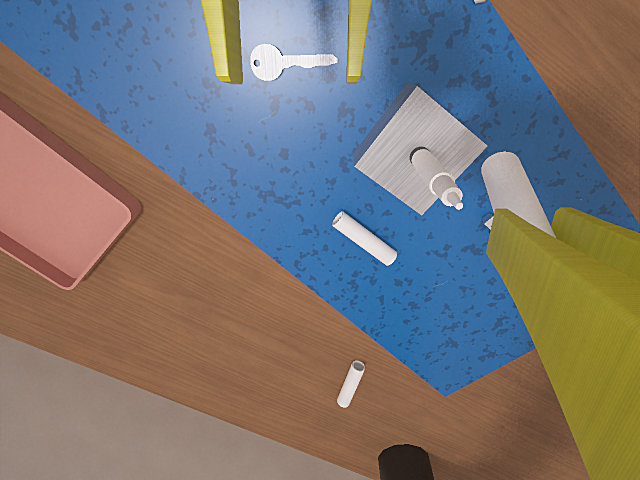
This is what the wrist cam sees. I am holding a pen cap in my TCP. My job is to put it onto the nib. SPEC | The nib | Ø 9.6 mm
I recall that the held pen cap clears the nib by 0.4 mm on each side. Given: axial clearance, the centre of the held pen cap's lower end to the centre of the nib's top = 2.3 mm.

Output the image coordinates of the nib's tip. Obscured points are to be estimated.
(459, 206)

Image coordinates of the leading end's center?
(500, 166)

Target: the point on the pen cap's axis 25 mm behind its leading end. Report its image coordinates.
(516, 208)

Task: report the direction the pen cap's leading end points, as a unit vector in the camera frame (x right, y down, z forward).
[0.17, -0.68, 0.71]

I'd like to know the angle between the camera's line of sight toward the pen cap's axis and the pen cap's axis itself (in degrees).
35 degrees

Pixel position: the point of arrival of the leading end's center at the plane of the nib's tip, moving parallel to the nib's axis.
(497, 165)

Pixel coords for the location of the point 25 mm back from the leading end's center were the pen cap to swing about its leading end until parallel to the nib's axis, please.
(533, 190)

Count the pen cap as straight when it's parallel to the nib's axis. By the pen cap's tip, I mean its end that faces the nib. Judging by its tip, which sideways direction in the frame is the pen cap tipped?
Right

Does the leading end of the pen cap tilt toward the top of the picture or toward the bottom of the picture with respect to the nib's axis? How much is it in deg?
Up, 15 degrees

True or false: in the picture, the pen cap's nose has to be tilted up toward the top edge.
False

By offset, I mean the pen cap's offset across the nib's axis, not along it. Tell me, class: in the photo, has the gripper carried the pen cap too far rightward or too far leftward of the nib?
It has carried it too far rightward.

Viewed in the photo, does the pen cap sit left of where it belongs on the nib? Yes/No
No

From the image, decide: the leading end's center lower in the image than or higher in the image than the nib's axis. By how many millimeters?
Higher, 17.0 mm

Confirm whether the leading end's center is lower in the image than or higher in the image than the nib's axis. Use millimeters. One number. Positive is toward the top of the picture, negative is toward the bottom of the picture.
17.0

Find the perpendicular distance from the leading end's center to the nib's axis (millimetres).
20.3 mm
